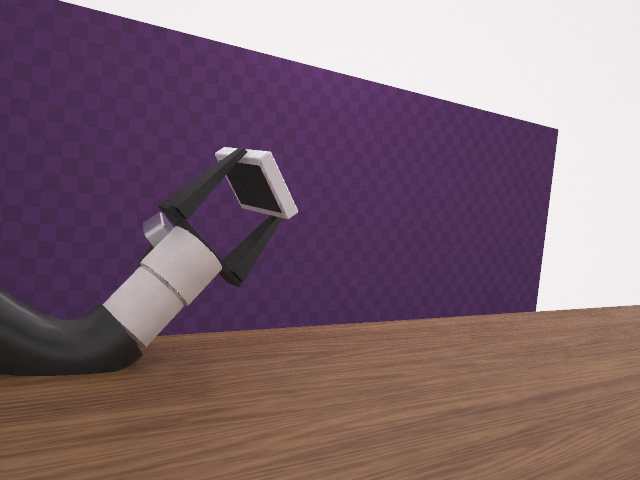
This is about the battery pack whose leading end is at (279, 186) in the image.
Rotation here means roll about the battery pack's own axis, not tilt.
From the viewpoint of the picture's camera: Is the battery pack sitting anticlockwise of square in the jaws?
No
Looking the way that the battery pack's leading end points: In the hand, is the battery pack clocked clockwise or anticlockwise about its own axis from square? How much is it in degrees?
Anticlockwise, 12 degrees
